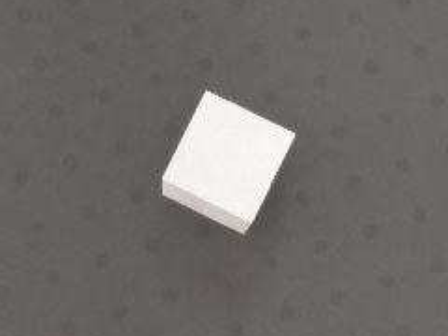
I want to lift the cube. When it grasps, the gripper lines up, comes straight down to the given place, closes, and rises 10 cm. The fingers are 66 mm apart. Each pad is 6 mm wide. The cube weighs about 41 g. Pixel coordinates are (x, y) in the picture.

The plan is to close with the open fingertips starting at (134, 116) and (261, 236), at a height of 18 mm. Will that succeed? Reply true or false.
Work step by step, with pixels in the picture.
Way in: clear.
The fingers overlap it by 18 mm from their tips.
Width at the pads: 37 mm
Once gripped, the pads press on it about 5° from head-on.
Weight: about 41 g
Center of mass: (225, 165), 12 mm horizontally from the middle of where it's gripped
The pads can hold that.
Answer: true
